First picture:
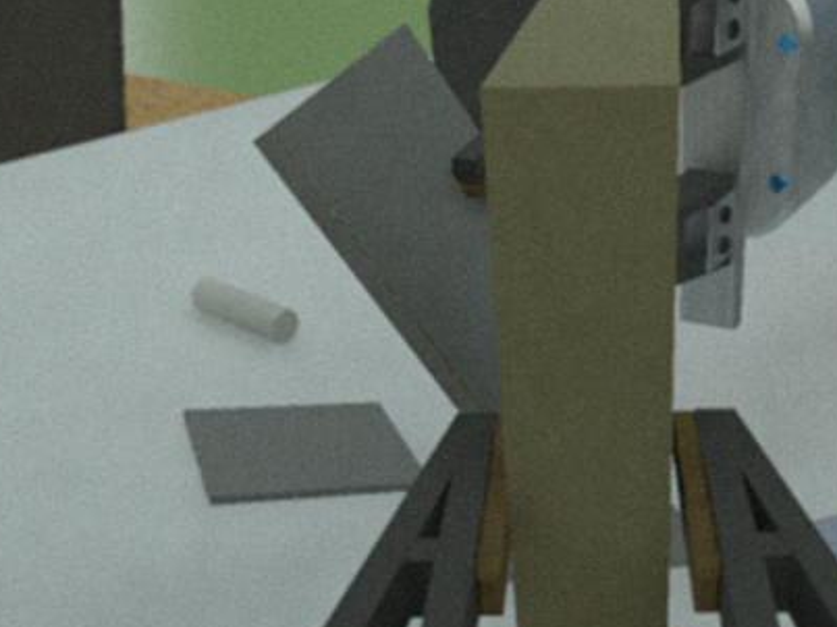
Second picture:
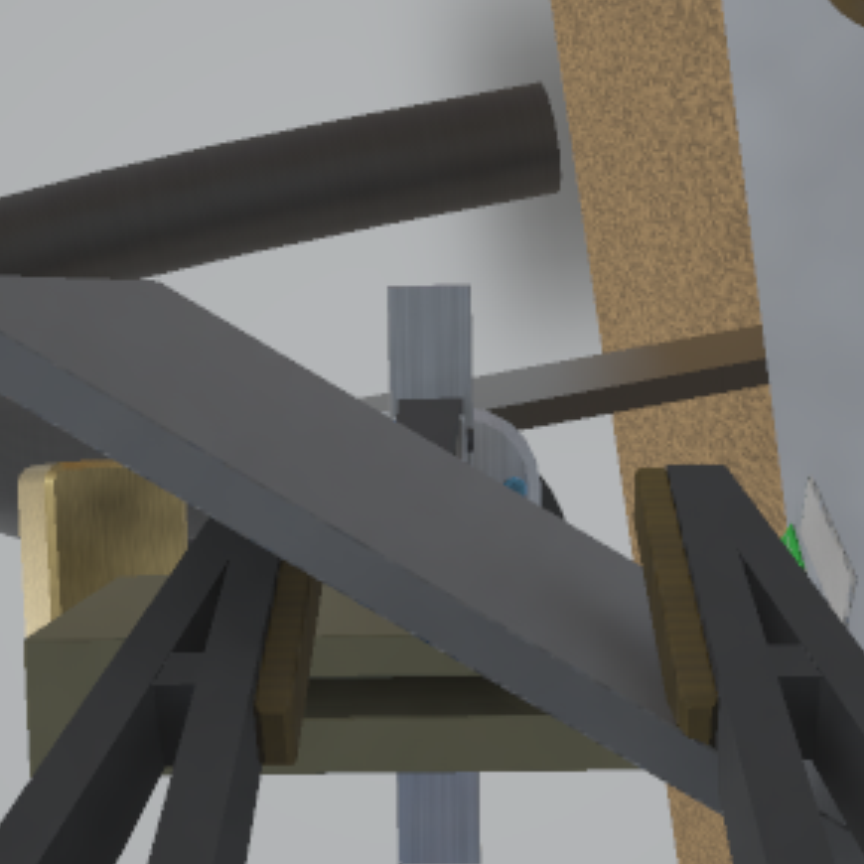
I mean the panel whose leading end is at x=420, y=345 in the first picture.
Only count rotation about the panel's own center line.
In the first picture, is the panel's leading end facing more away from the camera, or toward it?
toward
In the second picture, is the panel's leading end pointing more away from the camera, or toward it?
away
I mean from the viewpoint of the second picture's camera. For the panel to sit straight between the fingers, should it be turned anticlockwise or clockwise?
anticlockwise
